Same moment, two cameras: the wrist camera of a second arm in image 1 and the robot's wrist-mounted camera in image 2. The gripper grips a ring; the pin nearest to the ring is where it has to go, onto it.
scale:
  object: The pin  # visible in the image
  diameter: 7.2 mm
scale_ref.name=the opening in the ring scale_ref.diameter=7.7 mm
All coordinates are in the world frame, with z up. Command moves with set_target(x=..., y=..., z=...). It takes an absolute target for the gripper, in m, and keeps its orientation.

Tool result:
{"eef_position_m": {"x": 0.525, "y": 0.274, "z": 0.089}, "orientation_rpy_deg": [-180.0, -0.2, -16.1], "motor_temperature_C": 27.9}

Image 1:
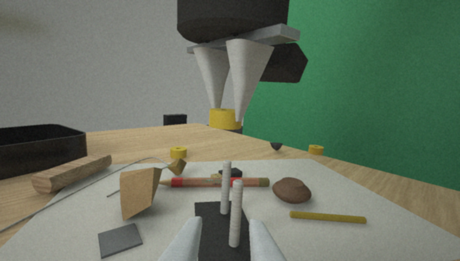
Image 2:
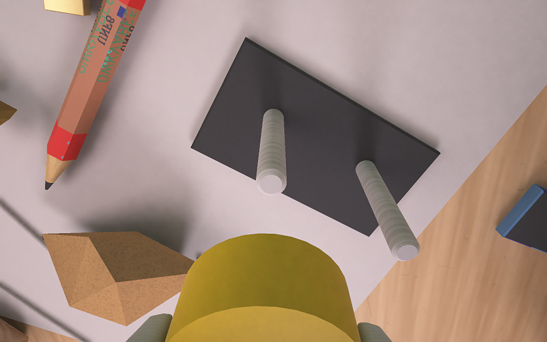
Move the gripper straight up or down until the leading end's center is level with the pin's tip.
set_target(x=0.525, y=0.274, z=0.059)
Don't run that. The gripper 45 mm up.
set_target(x=0.525, y=0.274, z=0.134)
